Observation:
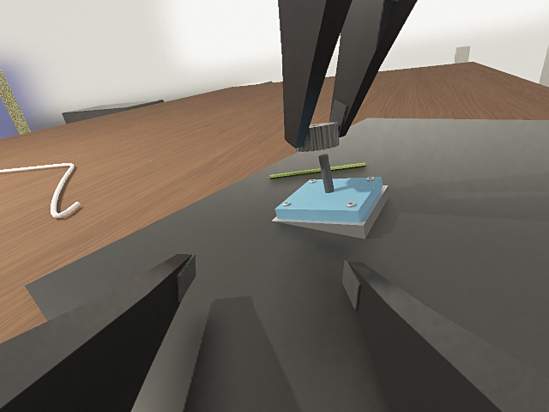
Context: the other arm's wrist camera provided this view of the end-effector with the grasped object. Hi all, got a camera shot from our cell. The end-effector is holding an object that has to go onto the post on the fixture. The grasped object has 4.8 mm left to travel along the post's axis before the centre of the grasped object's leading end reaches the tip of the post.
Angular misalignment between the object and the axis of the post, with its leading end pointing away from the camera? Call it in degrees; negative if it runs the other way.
-4
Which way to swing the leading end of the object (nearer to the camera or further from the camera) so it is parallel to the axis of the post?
further
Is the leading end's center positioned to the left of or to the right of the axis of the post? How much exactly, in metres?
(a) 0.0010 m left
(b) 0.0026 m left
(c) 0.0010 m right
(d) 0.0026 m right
b
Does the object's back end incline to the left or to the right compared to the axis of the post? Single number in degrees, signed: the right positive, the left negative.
+4
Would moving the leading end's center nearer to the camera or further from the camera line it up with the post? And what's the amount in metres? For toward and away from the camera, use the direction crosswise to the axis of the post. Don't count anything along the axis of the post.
Hard to tell from this view: probably between 0.0080 m nearer and 0.0030 m further. A closer look or another angle would help.
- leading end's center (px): (317, 147)
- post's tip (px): (323, 155)
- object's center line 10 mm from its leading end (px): (315, 130)
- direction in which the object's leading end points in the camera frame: [0.15, 0.94, 0.30]
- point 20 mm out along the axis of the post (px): (317, 122)
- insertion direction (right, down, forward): [0.24, 0.90, 0.36]
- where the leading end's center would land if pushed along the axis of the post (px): (318, 155)
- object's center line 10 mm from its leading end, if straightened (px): (314, 131)
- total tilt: 6 degrees
